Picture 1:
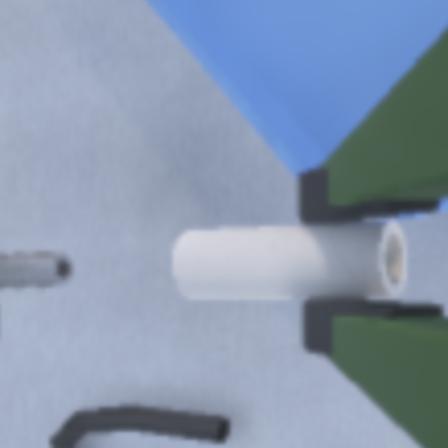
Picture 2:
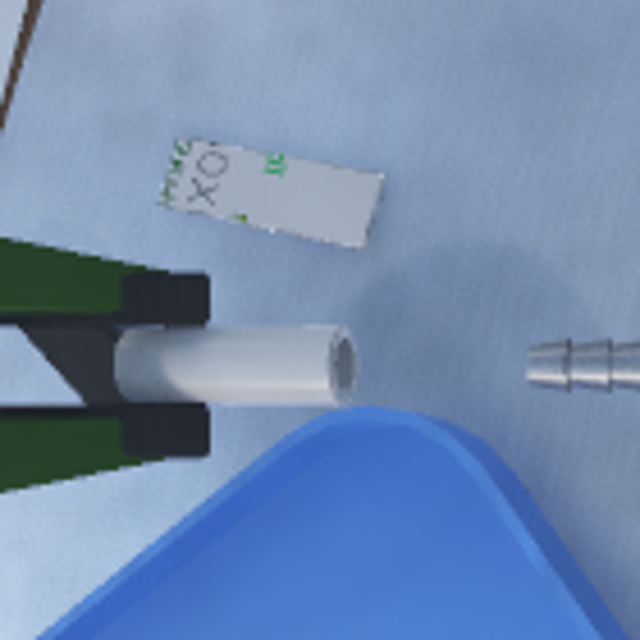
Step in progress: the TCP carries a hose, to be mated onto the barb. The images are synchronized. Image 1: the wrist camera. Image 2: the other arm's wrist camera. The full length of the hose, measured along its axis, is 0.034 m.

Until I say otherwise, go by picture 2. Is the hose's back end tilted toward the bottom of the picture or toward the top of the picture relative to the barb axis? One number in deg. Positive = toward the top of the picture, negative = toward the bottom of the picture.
0
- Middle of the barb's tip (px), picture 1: [63, 268]
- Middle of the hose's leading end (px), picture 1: [190, 265]
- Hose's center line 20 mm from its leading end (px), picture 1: [305, 261]
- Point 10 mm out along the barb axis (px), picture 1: [109, 267]
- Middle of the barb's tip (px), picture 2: [531, 365]
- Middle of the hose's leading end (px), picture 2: [344, 365]
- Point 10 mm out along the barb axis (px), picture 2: [456, 365]
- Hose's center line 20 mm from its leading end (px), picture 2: [215, 365]
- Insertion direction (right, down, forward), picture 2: [0.97, 0.00, -0.23]
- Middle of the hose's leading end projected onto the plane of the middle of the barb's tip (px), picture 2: [531, 365]
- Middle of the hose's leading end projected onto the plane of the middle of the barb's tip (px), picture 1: [63, 269]
